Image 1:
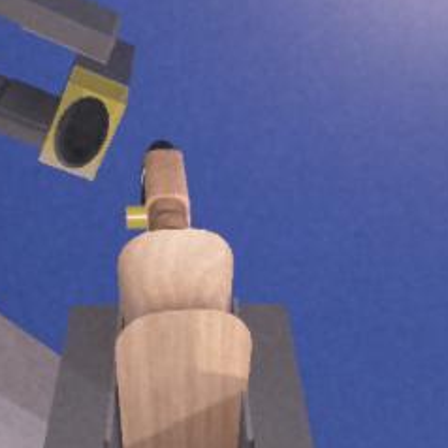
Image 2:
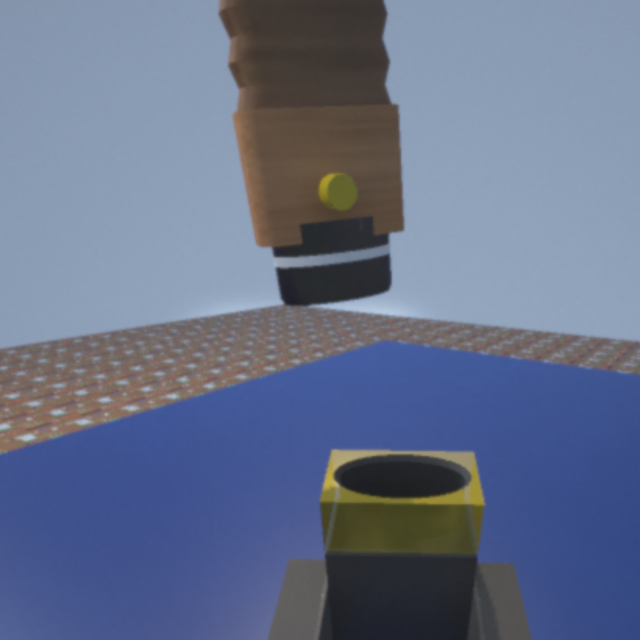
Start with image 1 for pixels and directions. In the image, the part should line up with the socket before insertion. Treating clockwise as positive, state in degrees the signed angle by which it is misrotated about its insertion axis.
-24°
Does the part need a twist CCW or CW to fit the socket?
It needs a 24° twist CW.
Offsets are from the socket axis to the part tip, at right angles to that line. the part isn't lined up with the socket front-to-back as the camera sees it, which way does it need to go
back, away from the camera
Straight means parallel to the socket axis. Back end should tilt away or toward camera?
away
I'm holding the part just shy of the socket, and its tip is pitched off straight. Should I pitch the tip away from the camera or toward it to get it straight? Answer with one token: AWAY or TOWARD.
TOWARD
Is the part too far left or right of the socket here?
right
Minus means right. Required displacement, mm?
23.1 mm
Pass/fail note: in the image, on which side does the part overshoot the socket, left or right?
Right
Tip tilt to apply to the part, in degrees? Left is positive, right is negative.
-3°
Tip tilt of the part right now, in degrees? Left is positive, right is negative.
+3°
